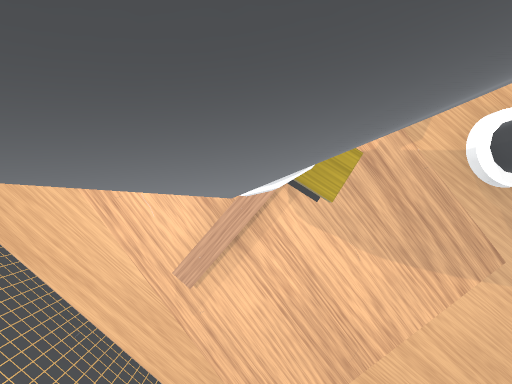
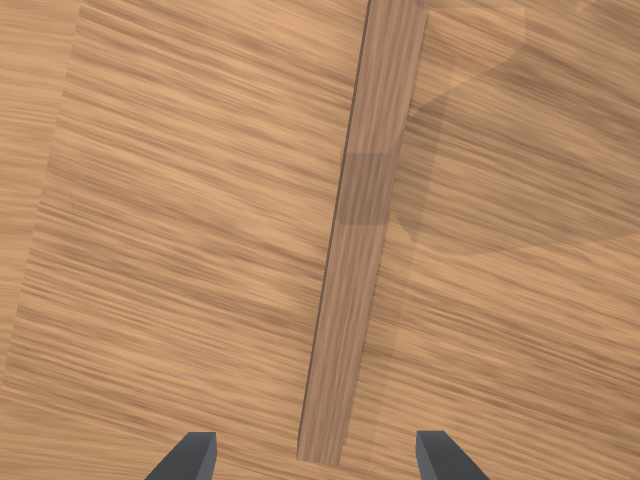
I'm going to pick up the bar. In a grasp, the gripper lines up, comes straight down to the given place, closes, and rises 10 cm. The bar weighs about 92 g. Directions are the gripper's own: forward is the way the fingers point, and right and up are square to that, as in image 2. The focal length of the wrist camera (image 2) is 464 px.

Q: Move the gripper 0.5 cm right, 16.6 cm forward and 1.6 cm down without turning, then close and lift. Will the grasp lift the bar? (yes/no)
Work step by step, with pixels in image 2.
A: Open fingertips: (288, 261) and (363, 261)
Their height above the table: 1.4 cm
Way in: a finger hits the bar at (364, 261).
Answer: no
